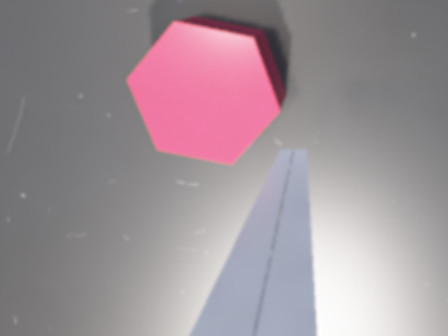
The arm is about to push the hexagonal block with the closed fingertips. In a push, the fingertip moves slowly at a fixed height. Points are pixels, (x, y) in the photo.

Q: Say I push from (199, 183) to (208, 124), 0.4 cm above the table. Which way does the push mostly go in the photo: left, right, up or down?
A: up

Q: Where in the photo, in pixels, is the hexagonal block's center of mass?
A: (212, 88)

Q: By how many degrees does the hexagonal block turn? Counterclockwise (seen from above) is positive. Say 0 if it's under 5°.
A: 0
